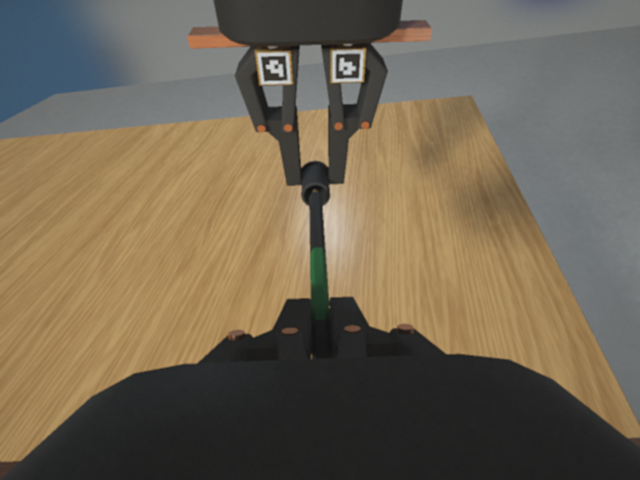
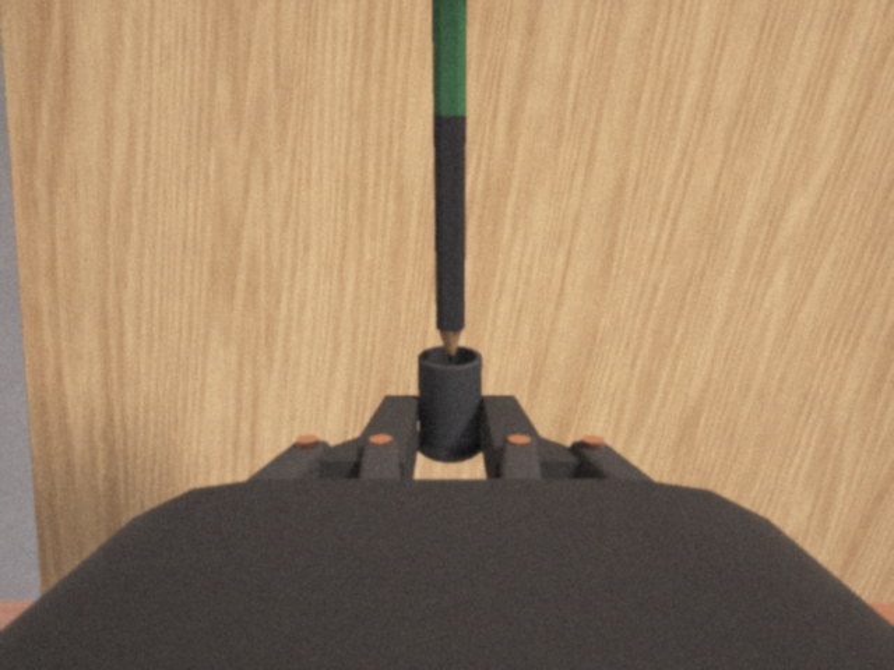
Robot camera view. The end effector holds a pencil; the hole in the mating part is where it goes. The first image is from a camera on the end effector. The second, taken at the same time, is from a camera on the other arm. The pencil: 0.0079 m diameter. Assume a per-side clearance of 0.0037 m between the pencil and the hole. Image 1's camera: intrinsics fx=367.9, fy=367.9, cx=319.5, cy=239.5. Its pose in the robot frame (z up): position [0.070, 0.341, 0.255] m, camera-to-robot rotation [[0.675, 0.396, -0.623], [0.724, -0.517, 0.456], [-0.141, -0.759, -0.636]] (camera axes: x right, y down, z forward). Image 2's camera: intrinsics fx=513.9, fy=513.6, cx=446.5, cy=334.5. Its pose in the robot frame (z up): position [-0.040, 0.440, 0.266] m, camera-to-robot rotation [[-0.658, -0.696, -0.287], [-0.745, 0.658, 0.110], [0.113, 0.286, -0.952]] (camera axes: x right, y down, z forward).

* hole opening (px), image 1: (315, 195)
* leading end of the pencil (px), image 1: (315, 189)
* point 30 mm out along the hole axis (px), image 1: (316, 223)
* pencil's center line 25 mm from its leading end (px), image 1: (316, 211)
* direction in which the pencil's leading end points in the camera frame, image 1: [-0.03, -0.61, 0.79]
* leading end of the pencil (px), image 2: (450, 361)
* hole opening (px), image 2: (449, 355)
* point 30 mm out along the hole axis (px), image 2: (449, 250)
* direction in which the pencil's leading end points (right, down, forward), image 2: [0.01, 0.95, 0.32]
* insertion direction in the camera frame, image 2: [0.00, 0.95, 0.32]
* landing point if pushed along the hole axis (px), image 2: (450, 362)
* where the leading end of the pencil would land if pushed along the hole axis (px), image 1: (315, 188)
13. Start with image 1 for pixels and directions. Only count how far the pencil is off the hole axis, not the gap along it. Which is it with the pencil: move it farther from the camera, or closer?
Move it farther from the camera, 5 mm.
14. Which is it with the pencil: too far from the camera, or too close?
Too close to the camera, 5 mm.
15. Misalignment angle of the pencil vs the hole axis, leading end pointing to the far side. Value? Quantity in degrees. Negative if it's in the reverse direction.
0
